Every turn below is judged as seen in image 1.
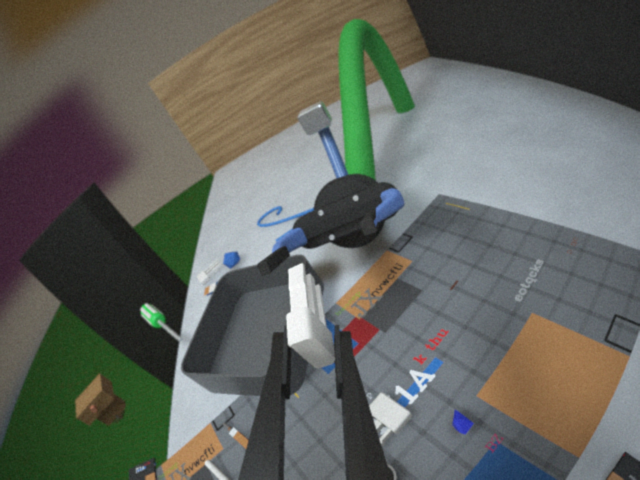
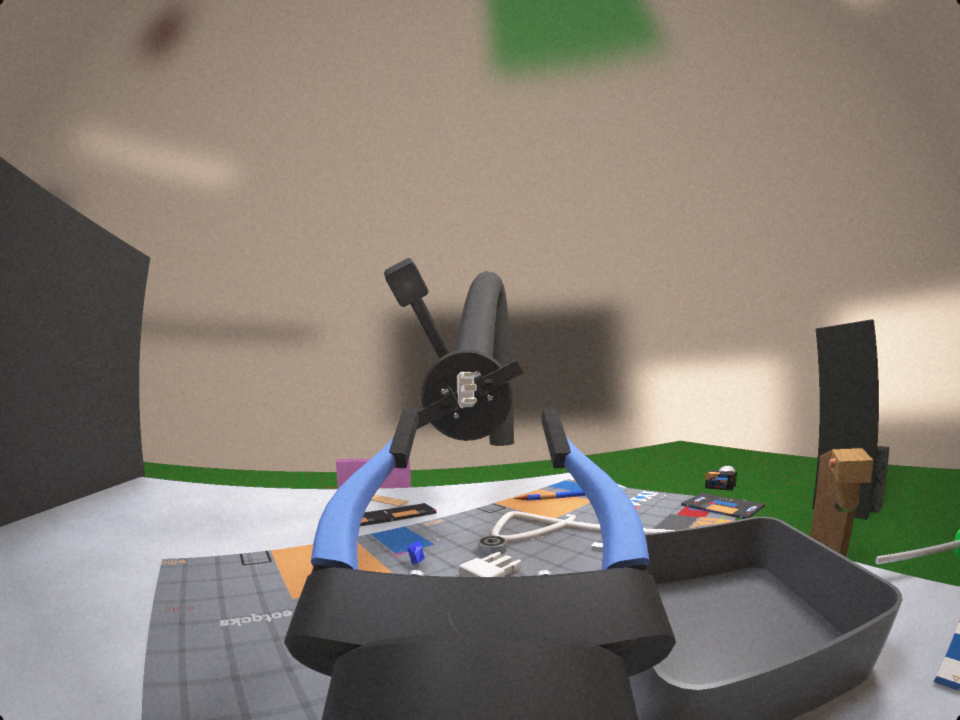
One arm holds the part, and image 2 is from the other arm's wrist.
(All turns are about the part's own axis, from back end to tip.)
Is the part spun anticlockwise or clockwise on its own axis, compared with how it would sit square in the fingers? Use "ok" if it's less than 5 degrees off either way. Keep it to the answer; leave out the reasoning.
Anticlockwise
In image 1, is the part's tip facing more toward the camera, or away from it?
Away
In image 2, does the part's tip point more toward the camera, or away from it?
Toward
